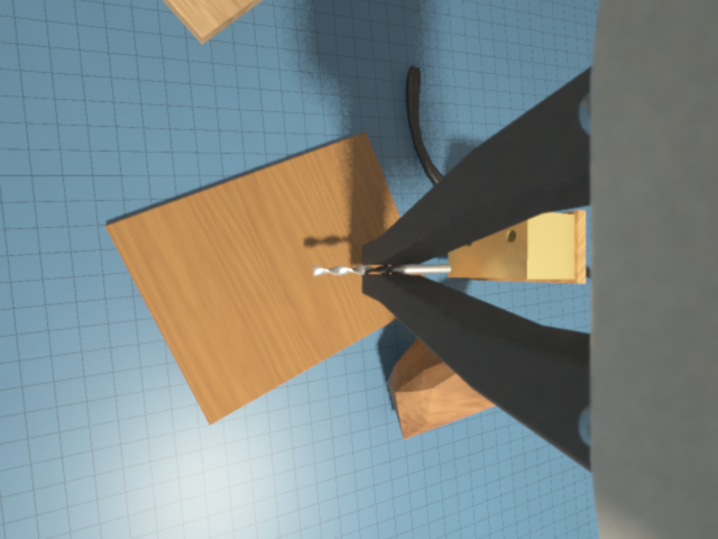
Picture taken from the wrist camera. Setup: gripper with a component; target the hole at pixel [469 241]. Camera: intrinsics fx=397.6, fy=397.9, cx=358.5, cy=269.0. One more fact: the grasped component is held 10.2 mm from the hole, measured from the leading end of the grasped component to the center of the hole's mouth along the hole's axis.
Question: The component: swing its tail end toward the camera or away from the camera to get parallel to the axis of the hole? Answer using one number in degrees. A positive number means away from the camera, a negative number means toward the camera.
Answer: -7
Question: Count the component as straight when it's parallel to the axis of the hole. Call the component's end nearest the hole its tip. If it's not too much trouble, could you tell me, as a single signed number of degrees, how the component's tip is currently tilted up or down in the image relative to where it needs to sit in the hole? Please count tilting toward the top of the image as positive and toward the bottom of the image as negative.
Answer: +2°
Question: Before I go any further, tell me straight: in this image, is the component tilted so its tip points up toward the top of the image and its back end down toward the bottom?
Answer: Yes
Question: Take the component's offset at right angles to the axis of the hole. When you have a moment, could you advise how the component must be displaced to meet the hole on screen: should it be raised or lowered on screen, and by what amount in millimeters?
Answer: Raised, 12.2 mm
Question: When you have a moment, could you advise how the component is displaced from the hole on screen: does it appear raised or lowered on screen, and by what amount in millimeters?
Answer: Lowered, 12.2 mm
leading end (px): (449,268)
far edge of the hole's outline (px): (465,241)
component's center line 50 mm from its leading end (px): (335,270)
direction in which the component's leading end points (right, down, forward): [0.97, -0.02, 0.25]
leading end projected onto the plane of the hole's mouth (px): (468,268)
